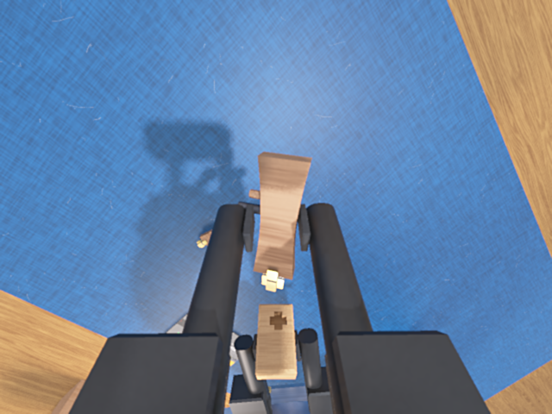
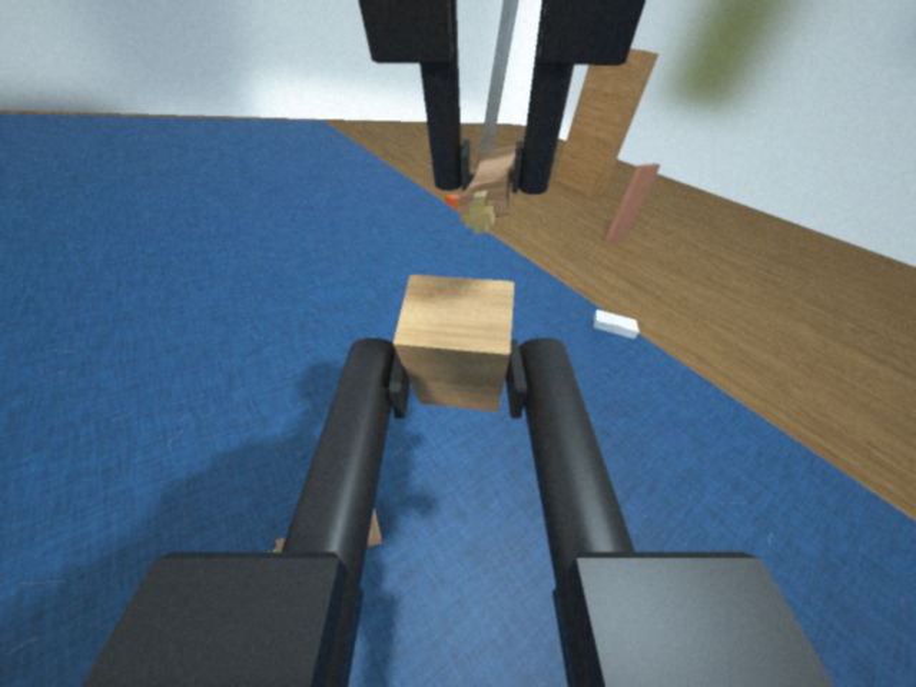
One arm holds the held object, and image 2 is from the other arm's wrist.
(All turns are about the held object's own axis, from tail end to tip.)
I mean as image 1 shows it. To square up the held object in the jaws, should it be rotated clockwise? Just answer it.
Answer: no

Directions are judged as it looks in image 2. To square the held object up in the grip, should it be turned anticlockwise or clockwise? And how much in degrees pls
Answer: clockwise, 13°
